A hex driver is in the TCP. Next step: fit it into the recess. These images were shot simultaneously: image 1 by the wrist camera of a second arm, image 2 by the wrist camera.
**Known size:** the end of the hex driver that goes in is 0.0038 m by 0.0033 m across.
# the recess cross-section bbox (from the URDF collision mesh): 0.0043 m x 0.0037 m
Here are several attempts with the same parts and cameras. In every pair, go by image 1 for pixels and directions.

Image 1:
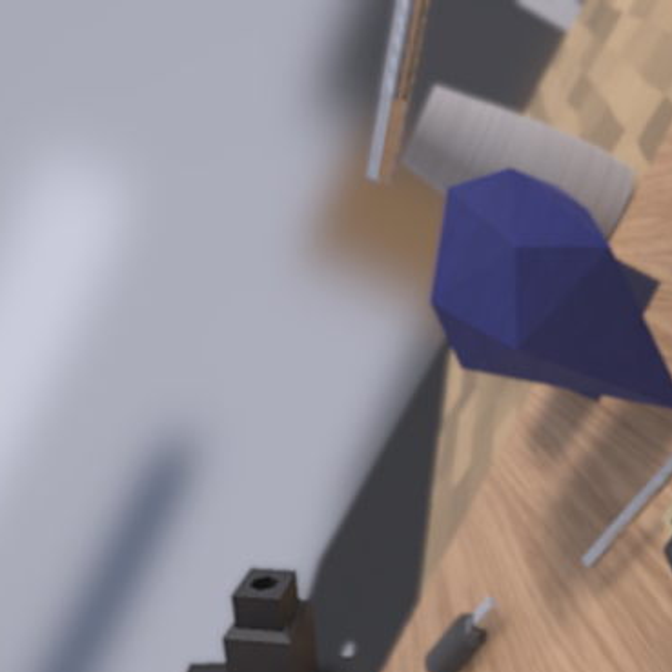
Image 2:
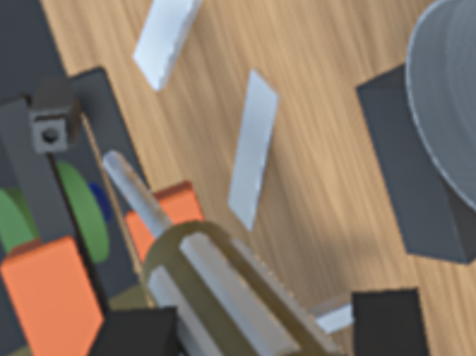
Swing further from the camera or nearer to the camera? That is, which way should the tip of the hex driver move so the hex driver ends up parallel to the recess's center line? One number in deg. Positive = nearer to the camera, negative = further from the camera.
4

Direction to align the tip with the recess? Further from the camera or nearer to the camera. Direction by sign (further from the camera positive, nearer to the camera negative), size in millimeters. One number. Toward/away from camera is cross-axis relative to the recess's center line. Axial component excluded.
-4.9

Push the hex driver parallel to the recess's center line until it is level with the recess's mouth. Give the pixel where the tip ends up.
[395, 553]

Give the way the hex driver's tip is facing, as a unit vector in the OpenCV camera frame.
[-0.21, 0.91, 0.37]

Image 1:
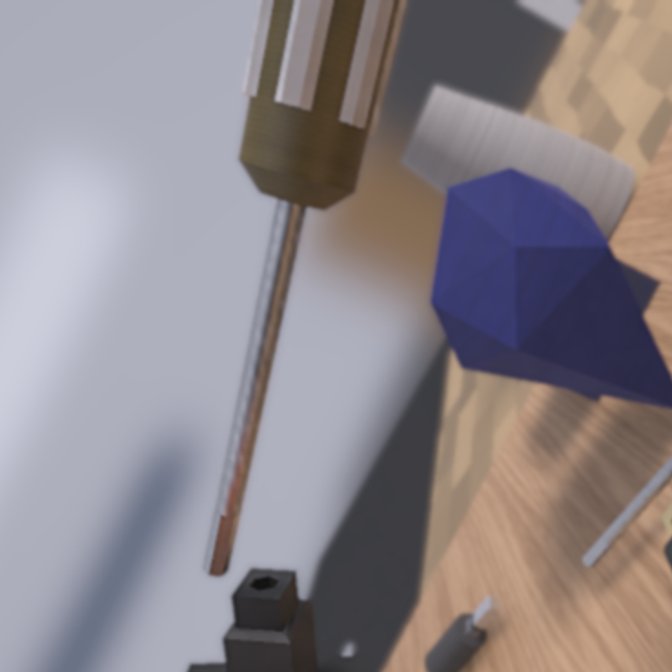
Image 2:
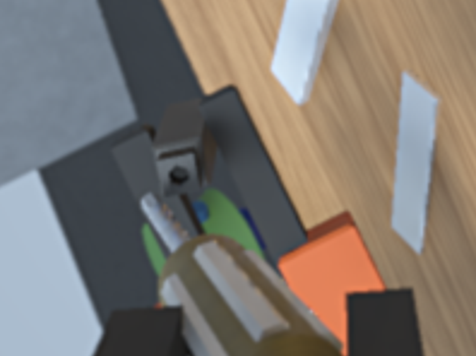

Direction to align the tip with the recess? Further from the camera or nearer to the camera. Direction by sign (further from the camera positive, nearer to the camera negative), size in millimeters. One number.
0.1

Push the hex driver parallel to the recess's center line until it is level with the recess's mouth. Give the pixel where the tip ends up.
[217, 591]

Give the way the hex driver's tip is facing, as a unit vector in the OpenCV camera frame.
[-0.26, 0.91, 0.31]

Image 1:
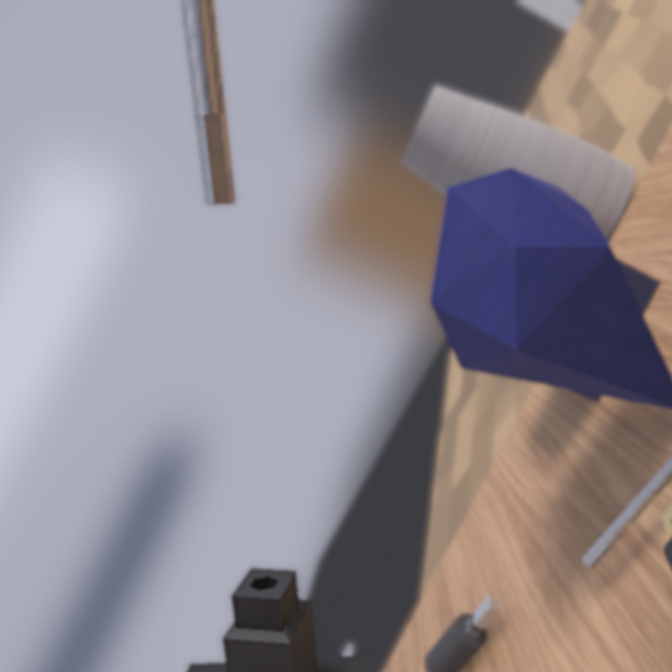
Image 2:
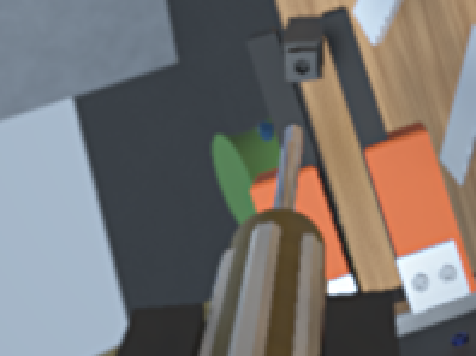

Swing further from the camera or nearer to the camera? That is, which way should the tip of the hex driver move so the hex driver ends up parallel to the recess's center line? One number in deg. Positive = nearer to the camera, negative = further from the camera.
0

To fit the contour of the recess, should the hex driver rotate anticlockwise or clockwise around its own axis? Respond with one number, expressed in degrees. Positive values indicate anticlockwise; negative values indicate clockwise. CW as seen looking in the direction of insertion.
0

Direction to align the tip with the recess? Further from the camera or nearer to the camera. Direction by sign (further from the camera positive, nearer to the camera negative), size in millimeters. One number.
0.0

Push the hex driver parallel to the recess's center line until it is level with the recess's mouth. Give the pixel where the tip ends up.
[264, 582]

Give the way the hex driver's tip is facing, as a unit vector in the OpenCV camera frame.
[0.03, 0.94, 0.35]

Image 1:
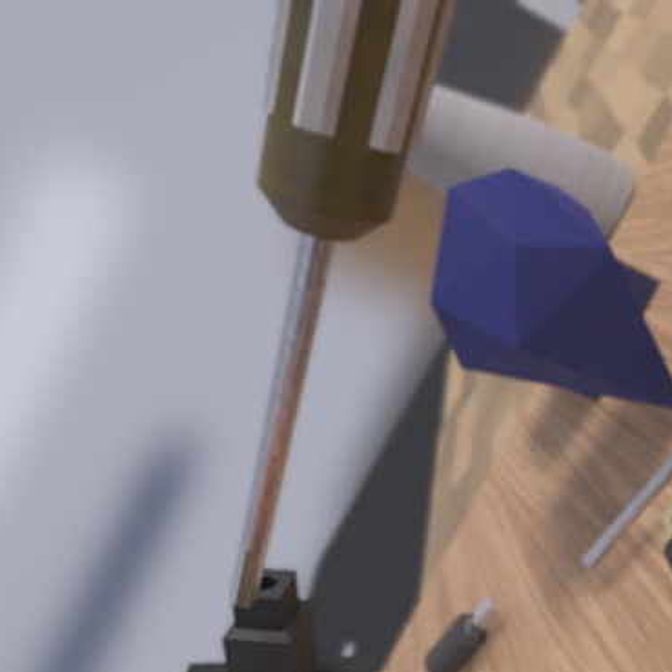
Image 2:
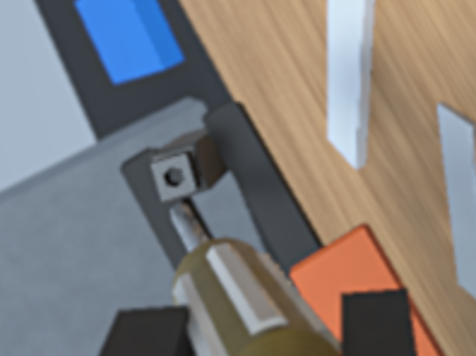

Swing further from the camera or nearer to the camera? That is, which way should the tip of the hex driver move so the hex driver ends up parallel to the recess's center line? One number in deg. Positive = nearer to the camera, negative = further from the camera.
12

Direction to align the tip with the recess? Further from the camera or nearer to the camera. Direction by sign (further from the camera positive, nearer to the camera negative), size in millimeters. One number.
6.1

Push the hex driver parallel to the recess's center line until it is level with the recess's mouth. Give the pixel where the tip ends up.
[243, 608]

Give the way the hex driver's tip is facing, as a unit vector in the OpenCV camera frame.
[-0.26, 0.85, 0.46]

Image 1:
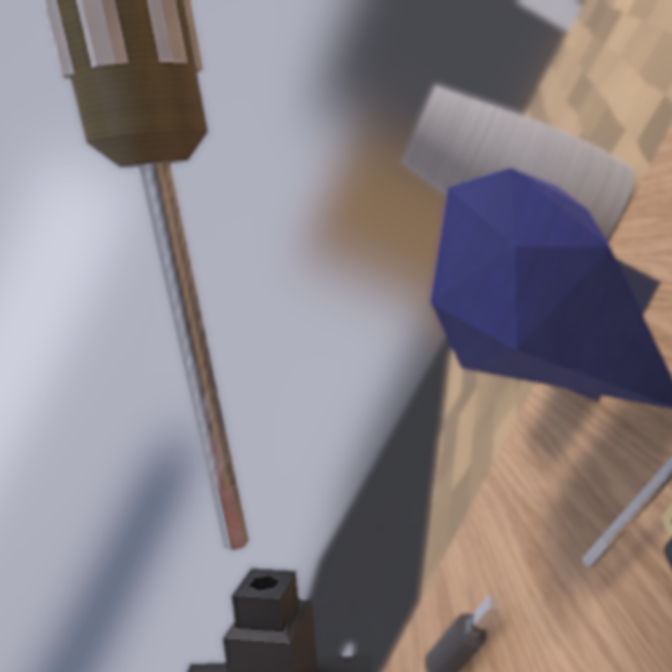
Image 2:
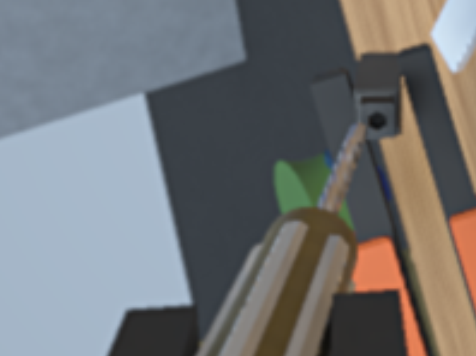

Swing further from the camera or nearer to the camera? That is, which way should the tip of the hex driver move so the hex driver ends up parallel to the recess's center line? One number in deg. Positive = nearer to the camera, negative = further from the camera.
-2

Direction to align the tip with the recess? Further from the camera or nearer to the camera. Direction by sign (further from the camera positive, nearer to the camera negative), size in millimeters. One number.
-1.6

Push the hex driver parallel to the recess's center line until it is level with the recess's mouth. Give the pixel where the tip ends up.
[241, 580]

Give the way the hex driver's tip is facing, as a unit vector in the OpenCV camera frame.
[0.11, 0.94, 0.33]
